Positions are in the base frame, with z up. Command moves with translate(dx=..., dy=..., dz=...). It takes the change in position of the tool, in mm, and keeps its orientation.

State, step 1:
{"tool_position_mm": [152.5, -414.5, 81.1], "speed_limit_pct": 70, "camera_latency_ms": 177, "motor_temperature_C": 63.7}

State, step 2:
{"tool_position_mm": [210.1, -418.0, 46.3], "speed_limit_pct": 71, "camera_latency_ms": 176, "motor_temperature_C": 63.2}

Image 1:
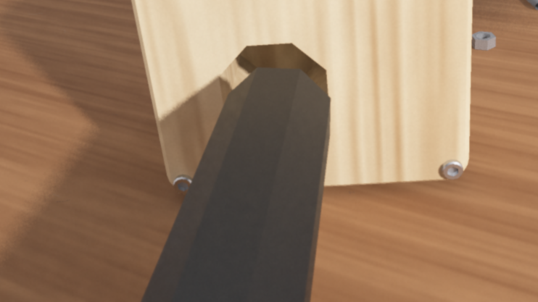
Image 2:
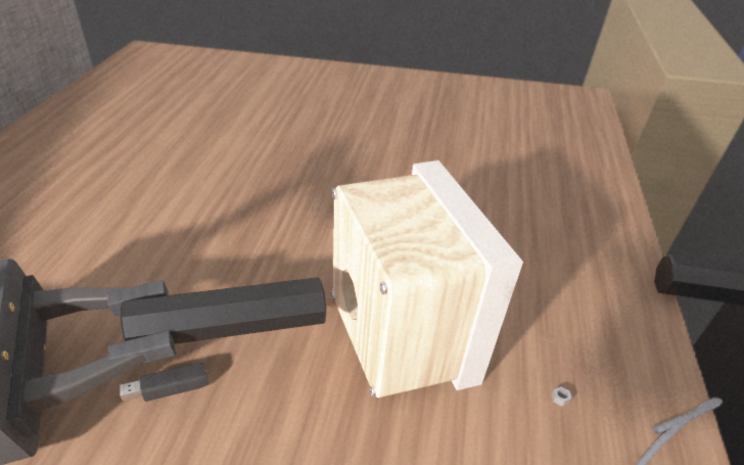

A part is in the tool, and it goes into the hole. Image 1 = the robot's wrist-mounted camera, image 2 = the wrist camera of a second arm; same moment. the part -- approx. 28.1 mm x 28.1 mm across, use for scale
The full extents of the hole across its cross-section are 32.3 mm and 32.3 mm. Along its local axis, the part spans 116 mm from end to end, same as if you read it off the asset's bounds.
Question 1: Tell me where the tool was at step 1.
[152.5, -414.5, 81.1]
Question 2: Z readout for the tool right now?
46.3 mm
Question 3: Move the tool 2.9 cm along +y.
translate(dx=0.0, dy=29.0, dz=0.0)
